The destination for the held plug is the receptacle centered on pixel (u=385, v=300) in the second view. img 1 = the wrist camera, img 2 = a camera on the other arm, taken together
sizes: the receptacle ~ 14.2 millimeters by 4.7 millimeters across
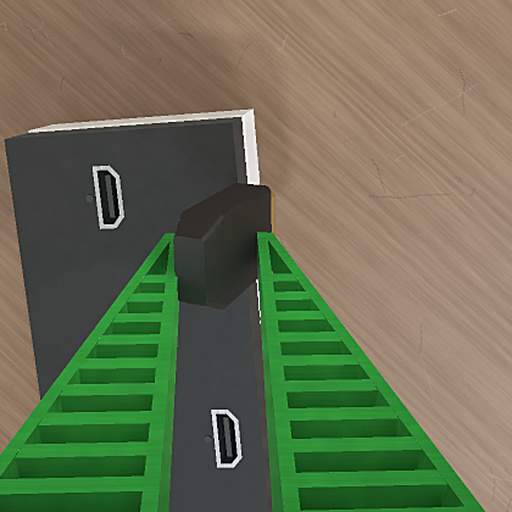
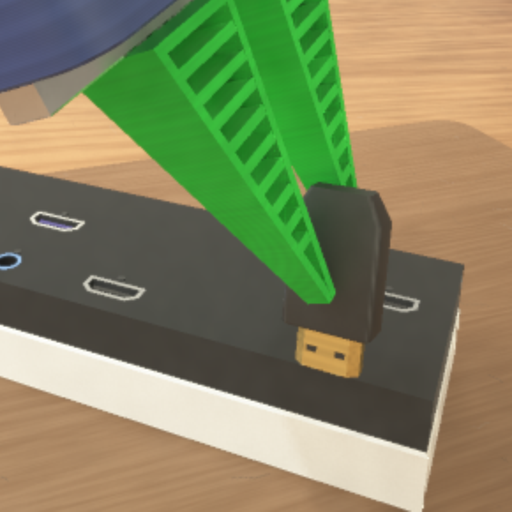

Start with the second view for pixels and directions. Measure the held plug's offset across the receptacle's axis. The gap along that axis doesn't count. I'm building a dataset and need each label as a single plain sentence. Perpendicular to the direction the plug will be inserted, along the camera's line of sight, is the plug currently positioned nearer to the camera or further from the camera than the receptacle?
It is positioned nearer to the camera.

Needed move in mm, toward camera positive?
-40.3 mm

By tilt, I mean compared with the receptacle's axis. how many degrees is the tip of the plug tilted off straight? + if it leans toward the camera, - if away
+15°

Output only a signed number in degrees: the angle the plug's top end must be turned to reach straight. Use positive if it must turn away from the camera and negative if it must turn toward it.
-15

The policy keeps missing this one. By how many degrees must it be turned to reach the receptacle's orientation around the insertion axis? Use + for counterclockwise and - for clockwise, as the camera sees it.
5°

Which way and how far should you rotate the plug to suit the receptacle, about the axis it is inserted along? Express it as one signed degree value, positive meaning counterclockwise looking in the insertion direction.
+5°

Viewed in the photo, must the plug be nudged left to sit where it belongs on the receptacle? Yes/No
No

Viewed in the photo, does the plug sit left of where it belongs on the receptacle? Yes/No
Yes

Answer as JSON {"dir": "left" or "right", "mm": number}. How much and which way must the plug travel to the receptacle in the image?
{"dir": "right", "mm": 11.9}
